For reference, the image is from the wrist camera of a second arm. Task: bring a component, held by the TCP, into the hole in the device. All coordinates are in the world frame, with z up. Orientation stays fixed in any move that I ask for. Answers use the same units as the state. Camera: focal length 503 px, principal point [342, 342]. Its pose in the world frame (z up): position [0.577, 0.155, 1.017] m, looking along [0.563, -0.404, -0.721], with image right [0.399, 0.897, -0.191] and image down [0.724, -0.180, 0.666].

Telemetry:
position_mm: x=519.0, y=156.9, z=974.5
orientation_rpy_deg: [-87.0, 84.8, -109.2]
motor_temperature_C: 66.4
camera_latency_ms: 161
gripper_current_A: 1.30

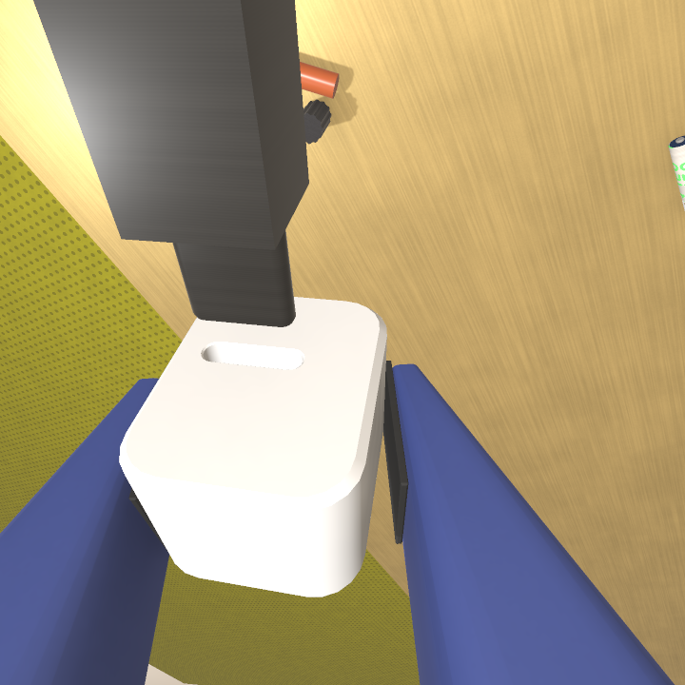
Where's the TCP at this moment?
x=519.0, y=156.9, z=974.5
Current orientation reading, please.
[-87.0, 84.8, -109.2]
